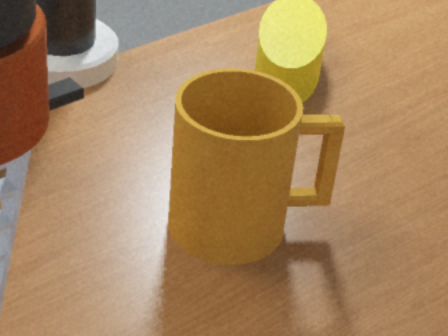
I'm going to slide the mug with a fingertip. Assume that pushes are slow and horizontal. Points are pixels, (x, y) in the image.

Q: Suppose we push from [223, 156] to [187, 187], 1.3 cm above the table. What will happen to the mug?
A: It slides, and turns counterclockwise by about 25° (seen from above).
